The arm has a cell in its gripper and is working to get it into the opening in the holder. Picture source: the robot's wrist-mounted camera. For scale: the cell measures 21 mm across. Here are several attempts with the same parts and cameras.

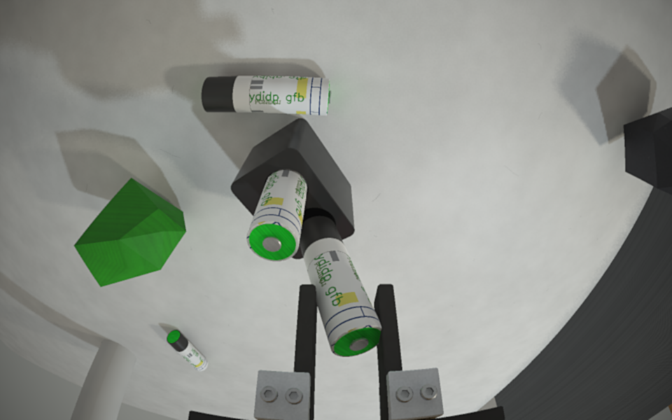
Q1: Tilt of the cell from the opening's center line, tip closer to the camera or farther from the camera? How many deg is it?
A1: 2° farther
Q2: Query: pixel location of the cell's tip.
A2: [316, 232]

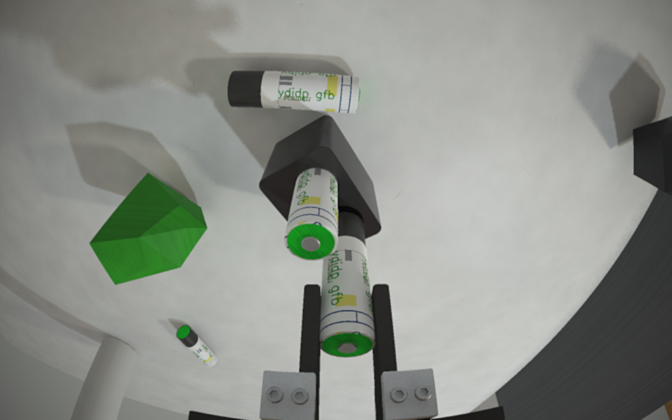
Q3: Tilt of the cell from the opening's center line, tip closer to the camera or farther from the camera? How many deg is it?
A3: 0°
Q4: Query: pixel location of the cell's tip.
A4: [343, 227]

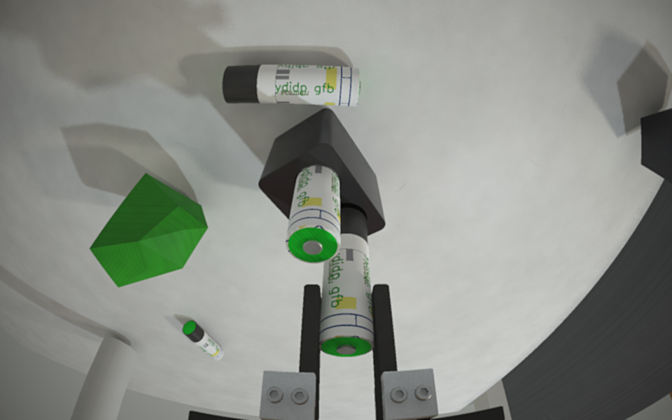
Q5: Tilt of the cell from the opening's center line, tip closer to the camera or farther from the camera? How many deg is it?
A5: 2° closer
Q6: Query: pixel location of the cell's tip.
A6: [346, 222]

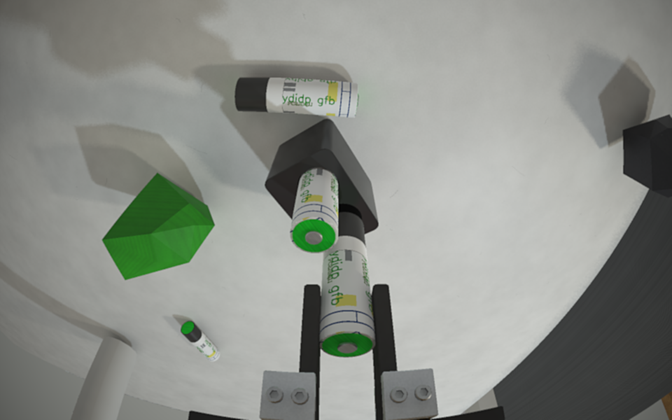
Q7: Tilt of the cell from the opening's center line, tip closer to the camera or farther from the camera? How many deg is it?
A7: 0°
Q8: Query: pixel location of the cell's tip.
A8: [343, 227]

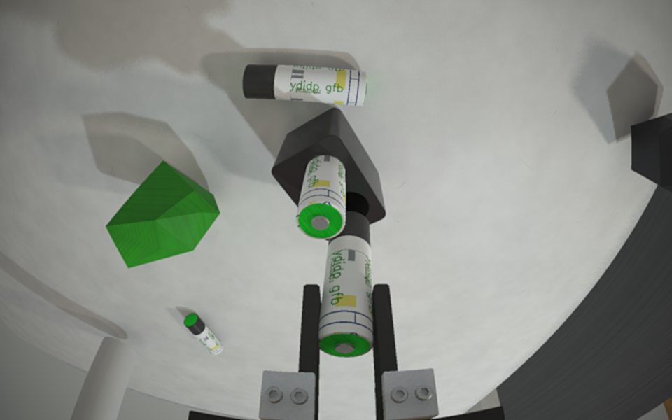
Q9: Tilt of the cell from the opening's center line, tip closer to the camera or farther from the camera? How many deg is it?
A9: 0°
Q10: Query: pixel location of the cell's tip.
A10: [350, 226]

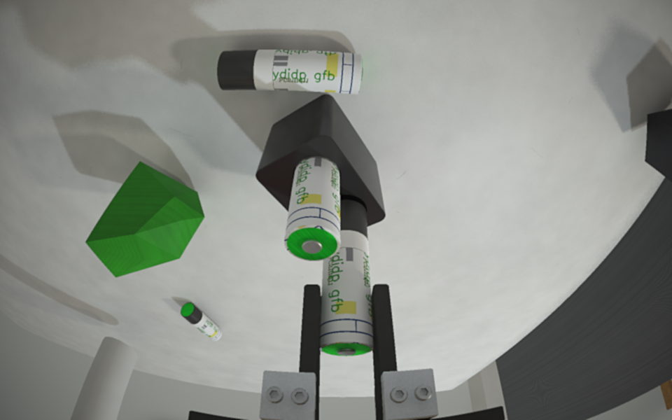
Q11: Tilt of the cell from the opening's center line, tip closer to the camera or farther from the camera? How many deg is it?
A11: 5° closer
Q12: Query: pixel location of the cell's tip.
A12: [345, 213]

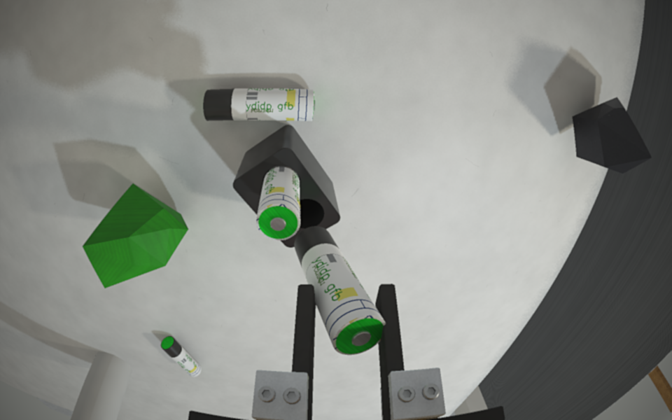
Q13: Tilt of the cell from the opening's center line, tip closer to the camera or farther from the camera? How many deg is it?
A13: 7° farther
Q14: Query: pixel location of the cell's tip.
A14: [313, 243]

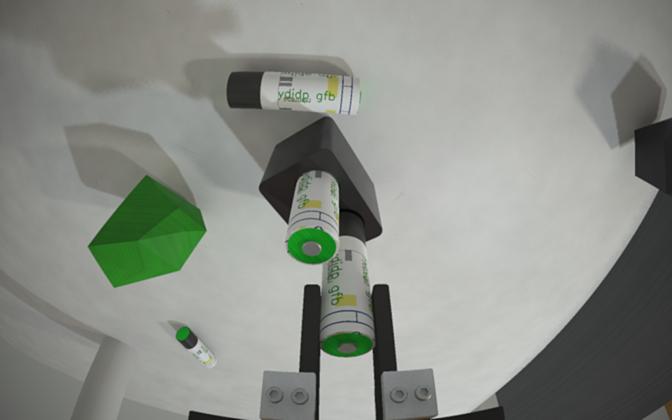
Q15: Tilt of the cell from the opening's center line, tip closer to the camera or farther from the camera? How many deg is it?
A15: 0°
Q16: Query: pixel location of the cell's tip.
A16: [343, 227]
